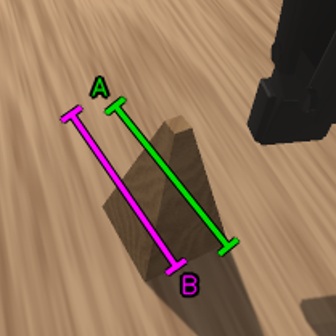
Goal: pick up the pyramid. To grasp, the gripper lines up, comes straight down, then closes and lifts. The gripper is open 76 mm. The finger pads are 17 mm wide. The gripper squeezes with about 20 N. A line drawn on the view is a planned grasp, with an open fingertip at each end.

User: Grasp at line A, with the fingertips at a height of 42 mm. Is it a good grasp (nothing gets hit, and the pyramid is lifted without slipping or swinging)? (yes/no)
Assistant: yes
